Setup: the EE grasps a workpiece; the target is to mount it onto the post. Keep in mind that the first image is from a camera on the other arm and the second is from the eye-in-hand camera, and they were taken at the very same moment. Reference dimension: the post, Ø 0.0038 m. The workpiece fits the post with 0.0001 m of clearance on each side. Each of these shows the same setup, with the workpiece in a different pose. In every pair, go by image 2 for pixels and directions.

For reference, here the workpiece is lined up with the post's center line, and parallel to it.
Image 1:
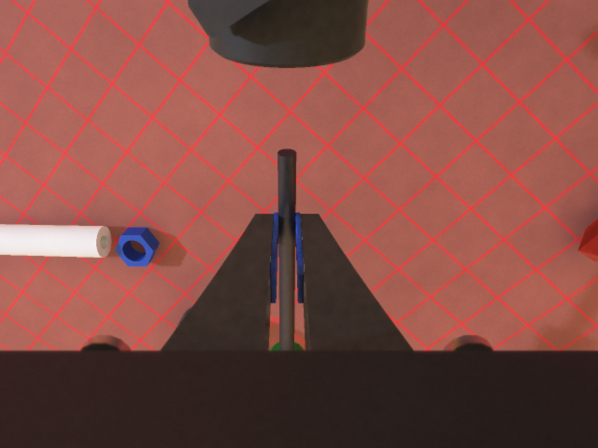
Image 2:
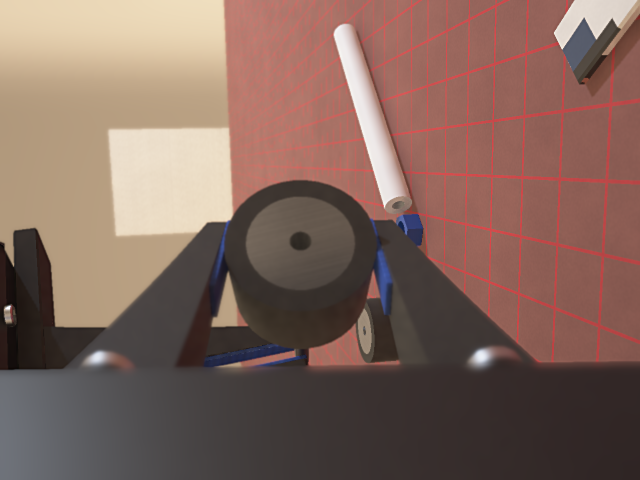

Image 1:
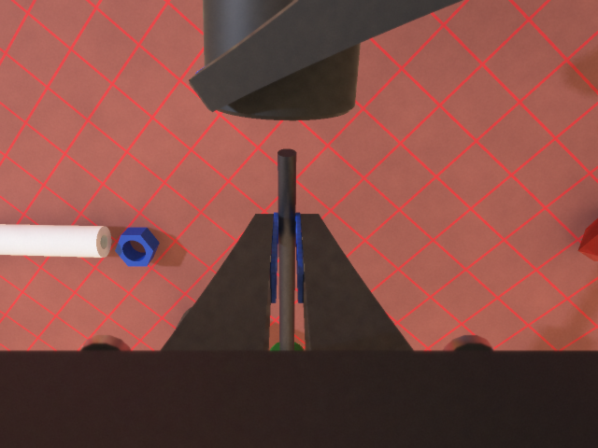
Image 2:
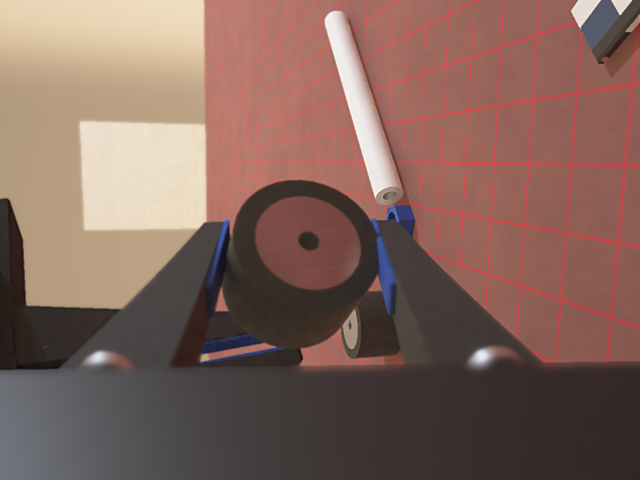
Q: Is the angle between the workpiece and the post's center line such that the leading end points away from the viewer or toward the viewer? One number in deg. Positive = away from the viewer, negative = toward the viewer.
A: -1
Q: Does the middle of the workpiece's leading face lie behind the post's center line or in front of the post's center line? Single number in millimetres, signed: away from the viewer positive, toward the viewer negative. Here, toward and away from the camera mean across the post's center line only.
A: 0.4
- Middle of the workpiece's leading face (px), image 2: [287, 287]
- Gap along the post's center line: 11.1 mm
